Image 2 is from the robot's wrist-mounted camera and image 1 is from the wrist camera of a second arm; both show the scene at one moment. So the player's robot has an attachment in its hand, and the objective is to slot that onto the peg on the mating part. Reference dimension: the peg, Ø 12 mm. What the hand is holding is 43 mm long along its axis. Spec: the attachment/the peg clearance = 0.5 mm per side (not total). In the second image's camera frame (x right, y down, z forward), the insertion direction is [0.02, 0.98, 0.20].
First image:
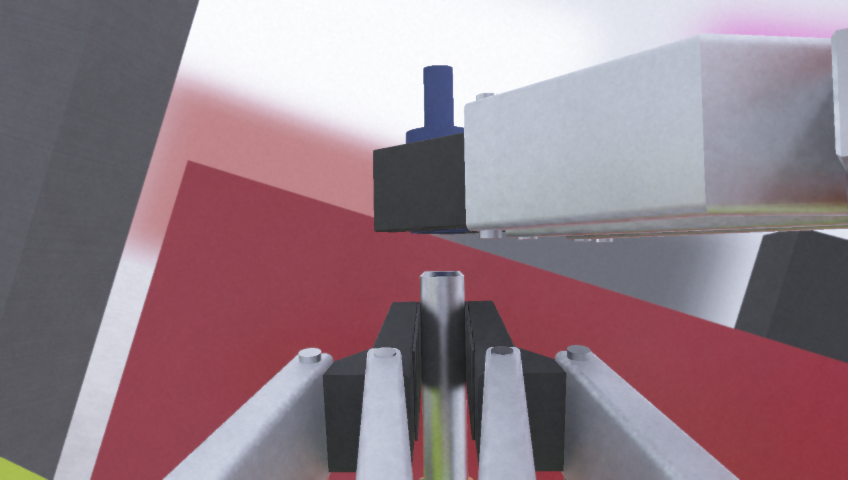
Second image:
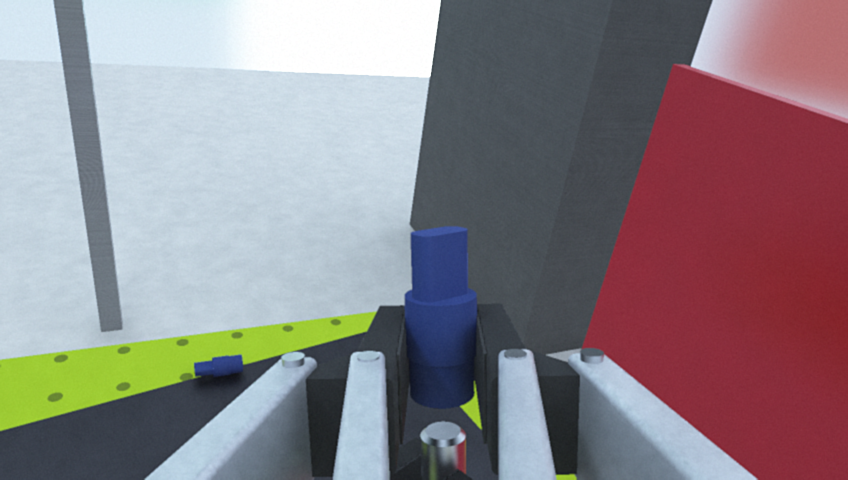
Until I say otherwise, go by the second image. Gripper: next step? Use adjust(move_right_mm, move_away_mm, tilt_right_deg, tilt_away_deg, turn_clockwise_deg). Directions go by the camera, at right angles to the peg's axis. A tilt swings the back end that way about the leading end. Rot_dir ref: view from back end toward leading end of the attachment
adjust(0.0, 0.0, 0, 0, 0)
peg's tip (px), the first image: (441, 271)
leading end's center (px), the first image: (441, 232)
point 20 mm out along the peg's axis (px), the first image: (440, 197)
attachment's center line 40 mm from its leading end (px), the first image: (438, 85)
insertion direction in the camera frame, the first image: [0.02, 1.00, -0.03]
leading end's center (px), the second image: (442, 393)
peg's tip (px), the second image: (443, 430)
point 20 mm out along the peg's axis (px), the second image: (441, 359)
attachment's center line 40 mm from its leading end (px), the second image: (439, 244)
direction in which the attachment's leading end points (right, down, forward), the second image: [0.02, 0.98, 0.20]
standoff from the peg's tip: 10 mm
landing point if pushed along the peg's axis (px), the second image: (443, 430)
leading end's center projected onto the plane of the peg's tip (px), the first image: (441, 271)
